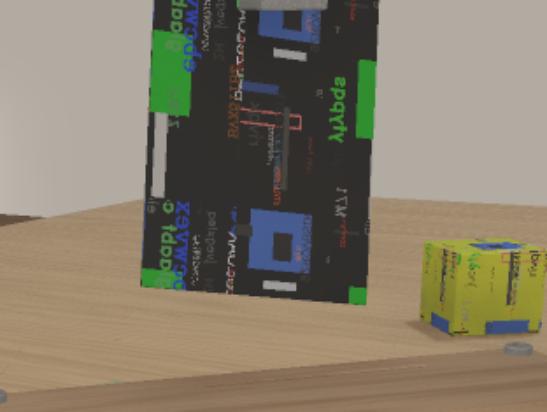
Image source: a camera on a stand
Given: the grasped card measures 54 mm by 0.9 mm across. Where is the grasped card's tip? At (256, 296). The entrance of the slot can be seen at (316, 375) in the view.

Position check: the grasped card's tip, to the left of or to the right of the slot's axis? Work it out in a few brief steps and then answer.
Lower end at (256, 296), slot at (316, 375)
Gap along the axis ≈ 18.5 mm
Pushed straight in, it lands at (254, 376)
Its miss has a component of 62.1 px left
Scale that way ≈ 4.44 px/mm
Offset = 62.1 / 4.44 = 14.0 mm
Final answer: Left
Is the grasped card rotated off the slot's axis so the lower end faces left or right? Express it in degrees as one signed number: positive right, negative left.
-1
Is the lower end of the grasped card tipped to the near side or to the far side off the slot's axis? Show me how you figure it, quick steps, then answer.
If it were straight, the grasped card would be seen about 79° from end-on
It's seen about 97° from end-on
Its rear end leans 97 - 79 = 18° to the far side, so its lower end points to the near side
Final answer: Near side
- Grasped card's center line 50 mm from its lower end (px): (265, 74)
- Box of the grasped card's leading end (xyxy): [146, 286, 360, 305]
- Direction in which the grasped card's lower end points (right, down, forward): [-0.05, 1.00, -0.02]
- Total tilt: 19°
